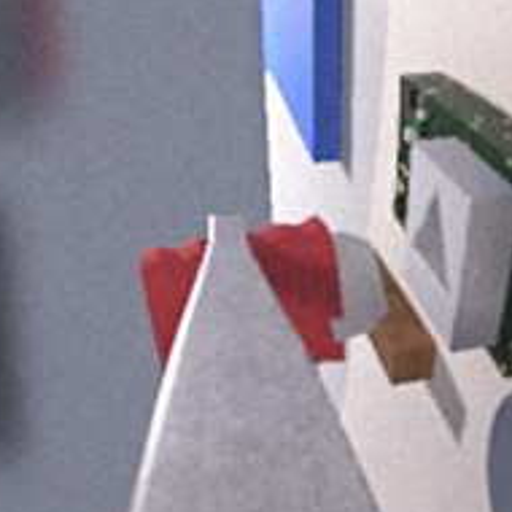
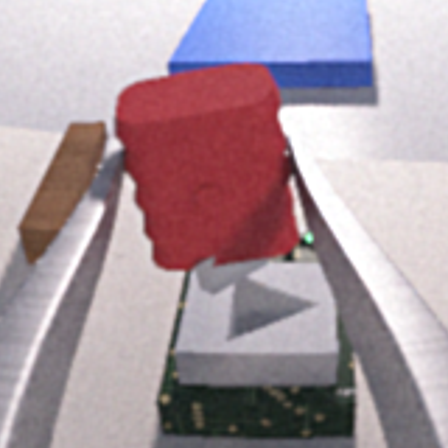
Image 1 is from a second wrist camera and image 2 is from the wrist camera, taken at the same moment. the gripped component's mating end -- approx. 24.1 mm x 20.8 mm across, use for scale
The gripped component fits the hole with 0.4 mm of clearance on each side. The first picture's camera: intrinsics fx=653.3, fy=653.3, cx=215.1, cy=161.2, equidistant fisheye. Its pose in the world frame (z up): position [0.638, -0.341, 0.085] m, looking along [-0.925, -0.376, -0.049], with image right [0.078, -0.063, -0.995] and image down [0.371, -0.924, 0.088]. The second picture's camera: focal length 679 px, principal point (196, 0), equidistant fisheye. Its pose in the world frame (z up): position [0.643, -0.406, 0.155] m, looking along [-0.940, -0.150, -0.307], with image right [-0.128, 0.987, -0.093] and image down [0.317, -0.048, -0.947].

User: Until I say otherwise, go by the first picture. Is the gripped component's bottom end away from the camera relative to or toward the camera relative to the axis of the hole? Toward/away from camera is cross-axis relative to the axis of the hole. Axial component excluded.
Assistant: Away

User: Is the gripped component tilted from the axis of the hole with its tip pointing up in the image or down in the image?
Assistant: Up

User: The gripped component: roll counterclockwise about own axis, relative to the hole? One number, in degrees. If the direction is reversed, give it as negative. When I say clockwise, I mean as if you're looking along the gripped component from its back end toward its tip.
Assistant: 8

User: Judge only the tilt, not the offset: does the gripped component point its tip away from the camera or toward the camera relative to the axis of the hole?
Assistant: Away

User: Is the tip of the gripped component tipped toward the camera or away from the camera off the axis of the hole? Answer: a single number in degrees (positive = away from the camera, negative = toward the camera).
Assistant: 2
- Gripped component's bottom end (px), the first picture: (374, 278)
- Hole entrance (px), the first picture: (431, 244)
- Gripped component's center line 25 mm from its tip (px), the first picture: (272, 302)
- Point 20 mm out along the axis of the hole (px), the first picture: (352, 254)
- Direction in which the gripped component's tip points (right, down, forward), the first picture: [0.98, -0.19, 0.10]
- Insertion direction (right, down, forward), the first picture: [0.99, -0.09, 0.05]
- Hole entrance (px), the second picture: (259, 305)
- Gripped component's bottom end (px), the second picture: (231, 269)
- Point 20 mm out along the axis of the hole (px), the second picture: (255, 248)
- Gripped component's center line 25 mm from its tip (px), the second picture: (214, 193)
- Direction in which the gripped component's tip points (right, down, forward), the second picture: [0.18, 0.91, 0.38]
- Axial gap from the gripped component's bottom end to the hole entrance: 14.7 mm
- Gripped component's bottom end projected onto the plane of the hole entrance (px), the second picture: (235, 310)
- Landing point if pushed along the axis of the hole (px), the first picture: (432, 270)

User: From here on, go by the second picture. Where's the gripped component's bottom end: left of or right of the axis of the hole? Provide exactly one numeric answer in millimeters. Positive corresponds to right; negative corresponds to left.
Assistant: -6.4

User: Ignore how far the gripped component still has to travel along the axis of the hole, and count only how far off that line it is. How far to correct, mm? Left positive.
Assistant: -6.4 mm
